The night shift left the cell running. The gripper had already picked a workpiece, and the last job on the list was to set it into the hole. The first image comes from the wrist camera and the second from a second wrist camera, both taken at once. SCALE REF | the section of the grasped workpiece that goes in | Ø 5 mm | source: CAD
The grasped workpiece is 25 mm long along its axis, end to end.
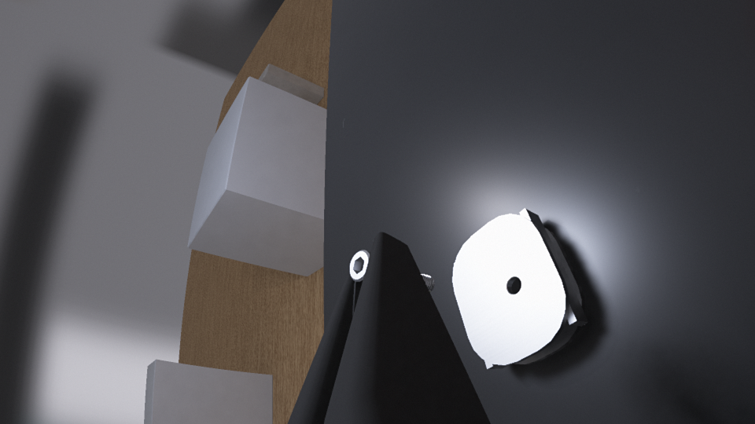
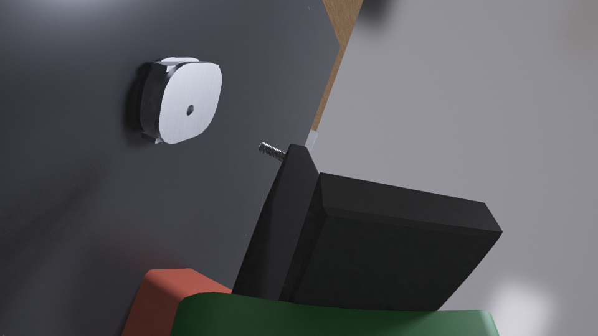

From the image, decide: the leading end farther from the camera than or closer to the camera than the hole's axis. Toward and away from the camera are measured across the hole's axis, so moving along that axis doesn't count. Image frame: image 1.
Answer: closer
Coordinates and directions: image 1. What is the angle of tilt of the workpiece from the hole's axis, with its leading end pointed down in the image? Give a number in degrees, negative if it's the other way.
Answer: +2
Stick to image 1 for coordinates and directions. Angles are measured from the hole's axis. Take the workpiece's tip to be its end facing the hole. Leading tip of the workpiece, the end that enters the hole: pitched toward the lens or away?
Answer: Away
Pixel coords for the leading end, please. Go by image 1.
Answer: (428, 284)
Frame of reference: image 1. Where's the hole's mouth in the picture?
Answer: (513, 285)
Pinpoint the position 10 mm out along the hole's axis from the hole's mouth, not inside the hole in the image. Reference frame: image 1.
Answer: (498, 281)
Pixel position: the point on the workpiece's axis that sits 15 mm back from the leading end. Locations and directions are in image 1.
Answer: (389, 273)
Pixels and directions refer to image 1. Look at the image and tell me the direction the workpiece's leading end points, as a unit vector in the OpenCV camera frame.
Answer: [0.74, 0.30, 0.60]
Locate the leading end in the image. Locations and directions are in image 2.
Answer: (260, 146)
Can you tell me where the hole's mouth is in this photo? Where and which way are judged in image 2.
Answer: (190, 110)
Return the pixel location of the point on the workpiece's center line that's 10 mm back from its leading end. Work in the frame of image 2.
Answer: (278, 155)
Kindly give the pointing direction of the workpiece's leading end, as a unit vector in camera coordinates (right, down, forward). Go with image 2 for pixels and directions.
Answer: [-0.89, -0.43, 0.15]
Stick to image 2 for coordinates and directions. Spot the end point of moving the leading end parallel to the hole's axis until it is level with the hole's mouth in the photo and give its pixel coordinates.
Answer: (180, 115)
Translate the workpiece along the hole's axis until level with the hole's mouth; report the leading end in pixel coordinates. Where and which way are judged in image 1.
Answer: (524, 303)
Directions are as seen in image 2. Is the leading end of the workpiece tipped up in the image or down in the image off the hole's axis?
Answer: up
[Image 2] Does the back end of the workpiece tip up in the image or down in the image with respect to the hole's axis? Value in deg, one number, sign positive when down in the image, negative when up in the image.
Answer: +4
